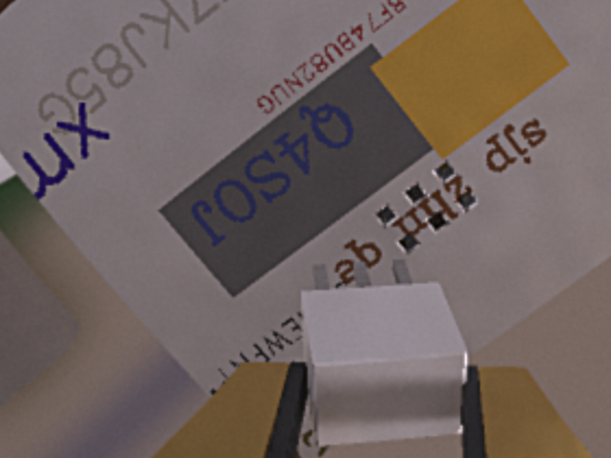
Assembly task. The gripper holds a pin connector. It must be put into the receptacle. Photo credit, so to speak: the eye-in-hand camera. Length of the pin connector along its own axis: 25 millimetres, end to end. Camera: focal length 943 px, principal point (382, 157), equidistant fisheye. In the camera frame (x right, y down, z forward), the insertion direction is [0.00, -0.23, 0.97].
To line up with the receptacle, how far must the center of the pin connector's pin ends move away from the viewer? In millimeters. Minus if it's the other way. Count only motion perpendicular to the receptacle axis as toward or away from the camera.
-6.4
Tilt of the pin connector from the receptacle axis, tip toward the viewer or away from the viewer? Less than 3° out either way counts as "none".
Toward
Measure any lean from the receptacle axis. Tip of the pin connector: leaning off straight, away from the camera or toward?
Toward
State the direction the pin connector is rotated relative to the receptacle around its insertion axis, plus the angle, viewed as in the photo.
clockwise, 38°
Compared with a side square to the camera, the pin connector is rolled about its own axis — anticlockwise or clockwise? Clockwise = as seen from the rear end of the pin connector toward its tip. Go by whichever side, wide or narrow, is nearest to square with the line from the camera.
Clockwise
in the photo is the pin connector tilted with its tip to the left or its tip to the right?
left
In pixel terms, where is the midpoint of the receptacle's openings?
(426, 208)
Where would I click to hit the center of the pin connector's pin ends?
(358, 284)
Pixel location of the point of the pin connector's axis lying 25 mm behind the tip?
(390, 400)
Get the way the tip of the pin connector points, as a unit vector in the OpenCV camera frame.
[-0.15, -0.38, 0.91]
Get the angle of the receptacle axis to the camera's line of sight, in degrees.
17°
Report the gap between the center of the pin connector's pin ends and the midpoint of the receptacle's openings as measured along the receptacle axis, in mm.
11.5 mm
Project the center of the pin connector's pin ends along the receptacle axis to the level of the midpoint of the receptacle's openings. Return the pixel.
(360, 255)
